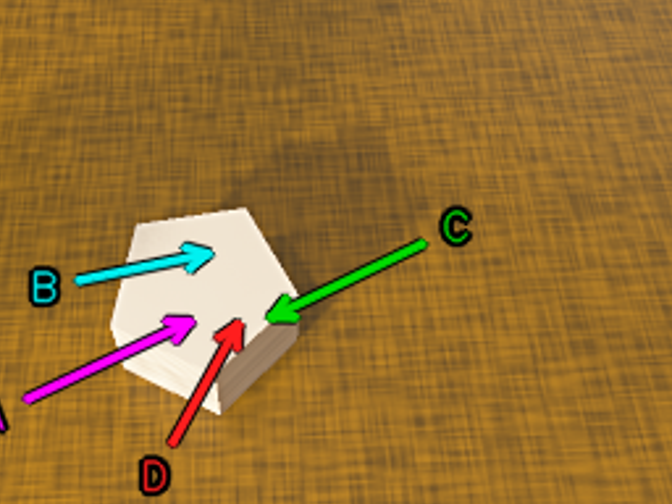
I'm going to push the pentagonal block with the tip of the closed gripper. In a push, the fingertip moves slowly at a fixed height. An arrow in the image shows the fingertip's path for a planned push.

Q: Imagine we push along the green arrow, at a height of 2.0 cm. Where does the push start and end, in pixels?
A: From (422, 243) to (271, 317)

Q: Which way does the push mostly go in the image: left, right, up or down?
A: left

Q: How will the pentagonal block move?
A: It slides, and turns clockwise by about 15° (seen from above).
